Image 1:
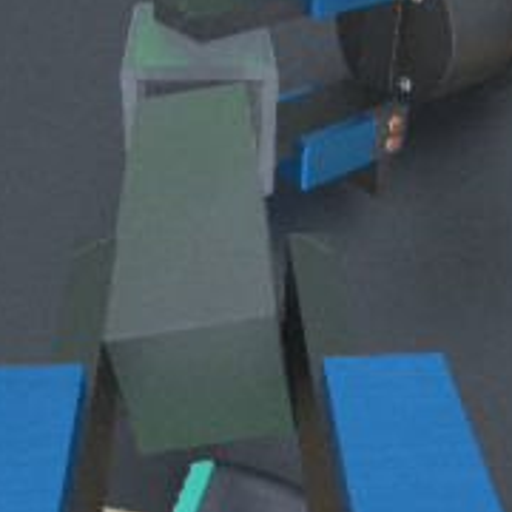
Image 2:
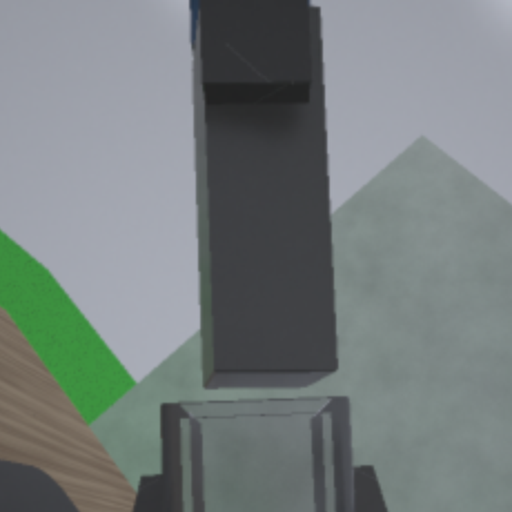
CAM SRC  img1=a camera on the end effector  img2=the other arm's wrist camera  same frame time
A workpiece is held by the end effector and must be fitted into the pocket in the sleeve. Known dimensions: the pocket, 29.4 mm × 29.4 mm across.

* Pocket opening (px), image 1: [200, 134]
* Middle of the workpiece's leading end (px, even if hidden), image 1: [200, 138]
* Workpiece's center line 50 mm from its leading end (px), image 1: [202, 250]
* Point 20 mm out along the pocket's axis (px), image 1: [200, 172]
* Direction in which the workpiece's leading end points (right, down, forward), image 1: [-0.07, -0.51, 0.86]
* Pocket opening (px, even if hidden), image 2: [255, 408]
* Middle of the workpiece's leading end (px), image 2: [265, 381]
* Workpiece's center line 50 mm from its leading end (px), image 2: [257, 184]
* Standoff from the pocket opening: 6.8 mm
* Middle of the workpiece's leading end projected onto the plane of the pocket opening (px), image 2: [266, 408]
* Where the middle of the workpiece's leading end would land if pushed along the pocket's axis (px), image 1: [200, 126]
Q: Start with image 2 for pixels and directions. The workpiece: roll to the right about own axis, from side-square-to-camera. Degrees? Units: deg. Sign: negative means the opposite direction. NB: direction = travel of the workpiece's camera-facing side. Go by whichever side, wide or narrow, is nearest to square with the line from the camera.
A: 11.2
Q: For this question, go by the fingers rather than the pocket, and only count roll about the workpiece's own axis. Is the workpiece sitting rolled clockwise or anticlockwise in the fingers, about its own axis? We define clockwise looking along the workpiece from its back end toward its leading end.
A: Anticlockwise
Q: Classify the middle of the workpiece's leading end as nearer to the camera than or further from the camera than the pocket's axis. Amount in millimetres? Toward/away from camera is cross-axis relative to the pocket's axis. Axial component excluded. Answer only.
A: Further, 0.1 mm
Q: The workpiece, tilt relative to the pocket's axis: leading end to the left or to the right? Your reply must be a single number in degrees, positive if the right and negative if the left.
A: 0.0
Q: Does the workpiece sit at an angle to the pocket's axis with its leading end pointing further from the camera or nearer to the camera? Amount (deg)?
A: Further, 0.2 degrees
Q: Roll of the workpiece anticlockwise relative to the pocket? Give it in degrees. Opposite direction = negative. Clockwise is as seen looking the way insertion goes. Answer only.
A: 10.1
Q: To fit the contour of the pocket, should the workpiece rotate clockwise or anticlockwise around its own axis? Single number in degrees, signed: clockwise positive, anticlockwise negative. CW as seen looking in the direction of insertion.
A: 10.1
